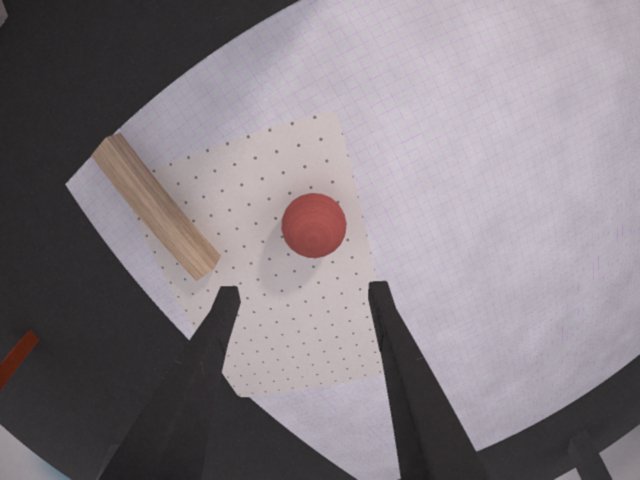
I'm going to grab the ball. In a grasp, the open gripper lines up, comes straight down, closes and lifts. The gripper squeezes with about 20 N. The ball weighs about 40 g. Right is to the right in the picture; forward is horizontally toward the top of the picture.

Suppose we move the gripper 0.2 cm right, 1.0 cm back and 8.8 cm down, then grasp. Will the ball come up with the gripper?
No
